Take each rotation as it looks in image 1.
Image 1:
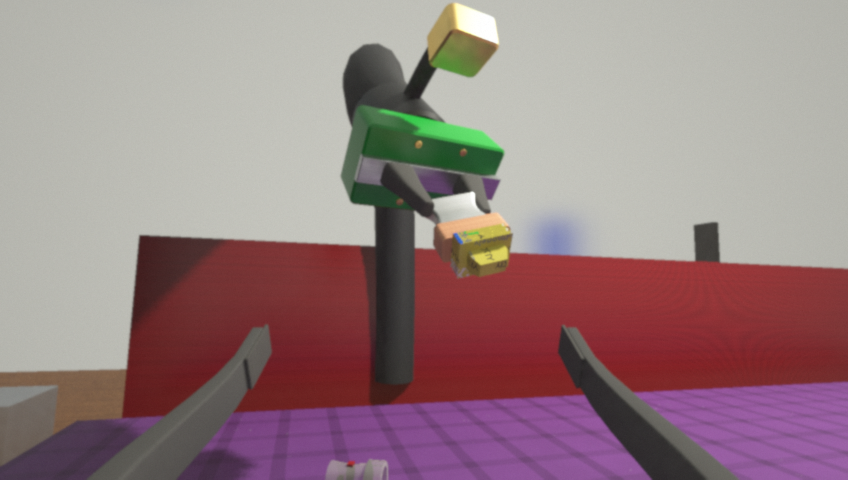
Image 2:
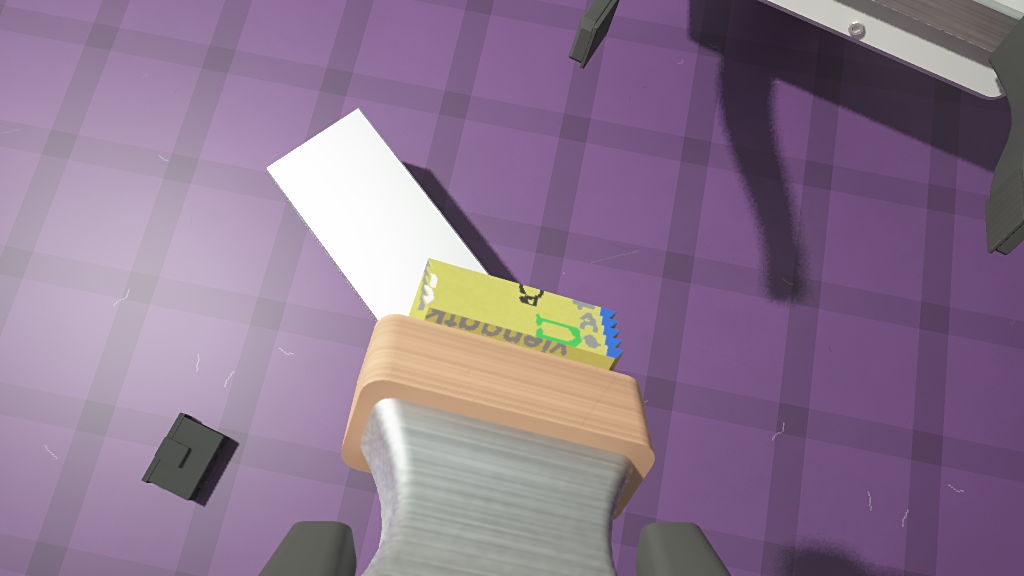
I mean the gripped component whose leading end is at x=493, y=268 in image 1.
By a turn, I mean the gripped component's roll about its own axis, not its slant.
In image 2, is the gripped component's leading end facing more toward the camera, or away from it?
away

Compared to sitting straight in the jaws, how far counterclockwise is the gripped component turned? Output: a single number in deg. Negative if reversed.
19

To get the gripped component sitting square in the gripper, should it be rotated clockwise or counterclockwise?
clockwise
